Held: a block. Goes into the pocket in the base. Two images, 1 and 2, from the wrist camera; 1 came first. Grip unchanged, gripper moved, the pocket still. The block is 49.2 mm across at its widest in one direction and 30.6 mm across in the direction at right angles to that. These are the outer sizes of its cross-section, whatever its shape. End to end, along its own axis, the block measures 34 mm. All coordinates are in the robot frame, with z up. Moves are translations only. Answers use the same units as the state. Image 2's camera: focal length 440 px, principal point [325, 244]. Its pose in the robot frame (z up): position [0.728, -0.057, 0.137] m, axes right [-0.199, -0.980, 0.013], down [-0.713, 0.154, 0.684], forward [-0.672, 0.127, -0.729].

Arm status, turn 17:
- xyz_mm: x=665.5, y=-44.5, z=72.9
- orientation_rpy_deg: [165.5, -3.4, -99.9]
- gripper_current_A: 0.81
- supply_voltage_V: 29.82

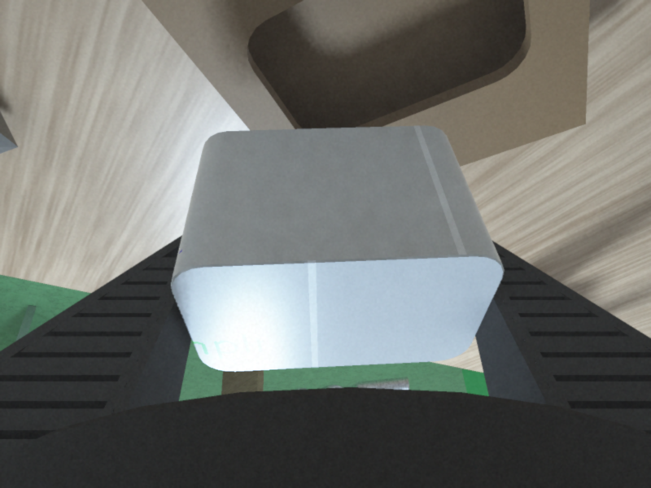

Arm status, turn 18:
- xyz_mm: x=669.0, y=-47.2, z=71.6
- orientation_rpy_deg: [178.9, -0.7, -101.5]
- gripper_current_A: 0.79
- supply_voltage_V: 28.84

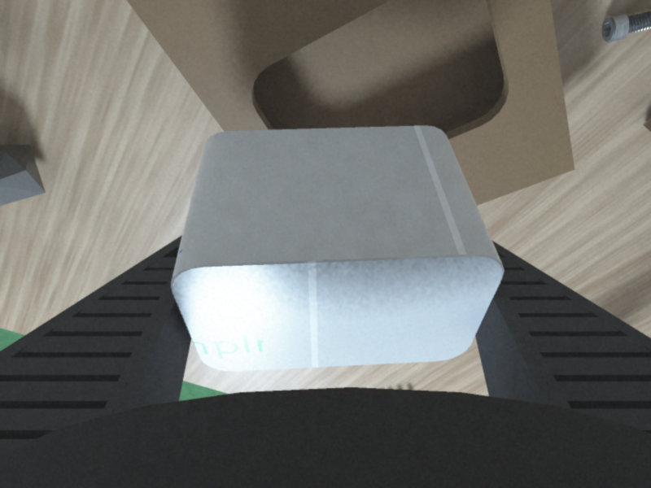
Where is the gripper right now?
x=669.0, y=-47.2, z=71.6

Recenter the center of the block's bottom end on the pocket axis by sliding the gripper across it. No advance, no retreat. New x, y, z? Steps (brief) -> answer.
Now at x=669.0, y=-47.2, z=71.6
Move by x=8.7, y=-14.7, z=0.0
x: 669.0 + 8.7 = 677.7
y: -47.2 - 14.7 = -61.9
z: 71.6 + 0.0 = 71.6
Answer: x=677.7, y=-61.9, z=71.6
